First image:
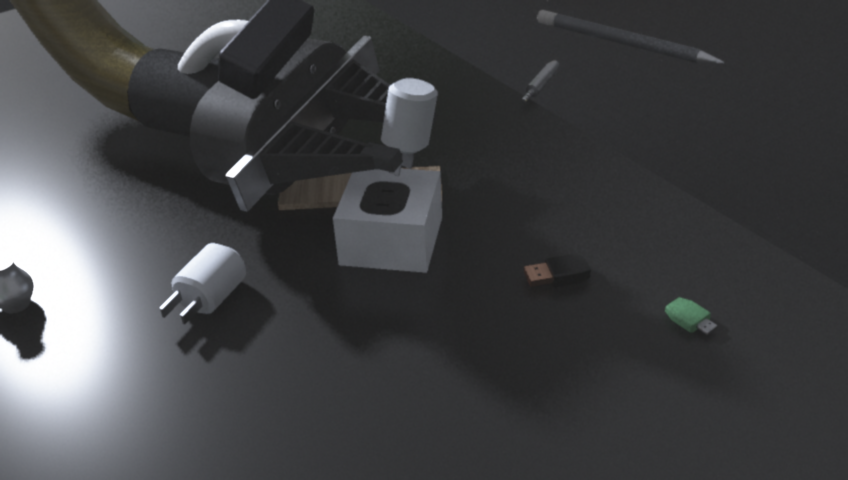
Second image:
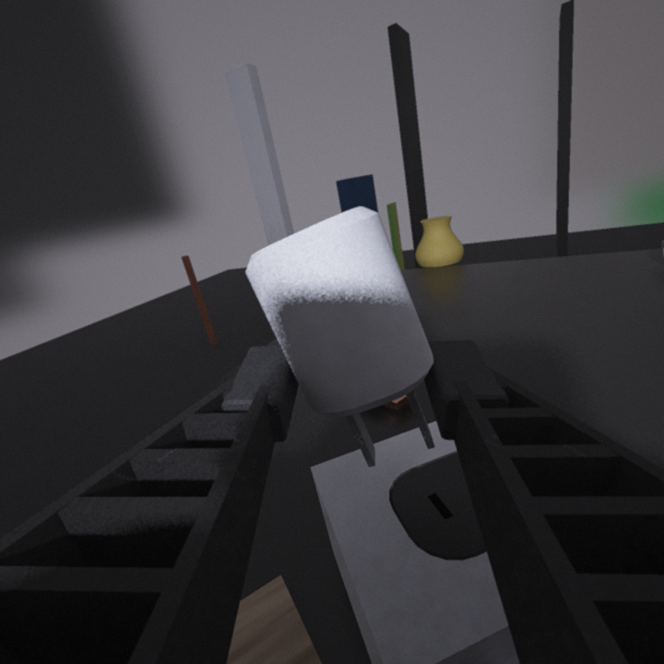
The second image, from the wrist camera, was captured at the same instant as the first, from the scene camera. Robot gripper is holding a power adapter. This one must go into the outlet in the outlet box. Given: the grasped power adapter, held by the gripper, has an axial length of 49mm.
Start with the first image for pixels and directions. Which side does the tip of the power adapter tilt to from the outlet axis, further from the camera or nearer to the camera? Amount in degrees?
nearer, 7°
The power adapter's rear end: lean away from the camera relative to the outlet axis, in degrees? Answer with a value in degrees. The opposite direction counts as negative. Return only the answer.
+7
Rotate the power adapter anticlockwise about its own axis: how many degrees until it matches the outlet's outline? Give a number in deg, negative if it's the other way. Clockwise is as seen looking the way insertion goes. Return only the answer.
+20
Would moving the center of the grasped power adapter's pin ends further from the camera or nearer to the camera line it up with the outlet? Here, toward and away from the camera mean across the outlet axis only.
nearer
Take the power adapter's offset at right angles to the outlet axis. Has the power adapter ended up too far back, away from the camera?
Yes
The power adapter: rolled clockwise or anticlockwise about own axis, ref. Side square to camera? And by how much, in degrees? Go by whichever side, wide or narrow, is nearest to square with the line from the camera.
clockwise, 27°
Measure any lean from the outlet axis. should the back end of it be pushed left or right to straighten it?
left
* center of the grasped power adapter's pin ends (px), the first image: [400, 170]
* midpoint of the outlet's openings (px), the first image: [385, 197]
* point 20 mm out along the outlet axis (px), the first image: [382, 166]
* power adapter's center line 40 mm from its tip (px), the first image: [411, 102]
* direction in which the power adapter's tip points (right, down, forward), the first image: [-0.16, 0.85, 0.50]
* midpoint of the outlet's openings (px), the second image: [466, 494]
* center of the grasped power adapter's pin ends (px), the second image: [400, 449]
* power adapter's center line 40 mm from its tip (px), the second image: [325, 274]
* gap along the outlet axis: 11.2 mm
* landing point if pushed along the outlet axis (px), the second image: [407, 490]
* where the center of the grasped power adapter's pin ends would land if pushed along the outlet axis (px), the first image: [401, 187]
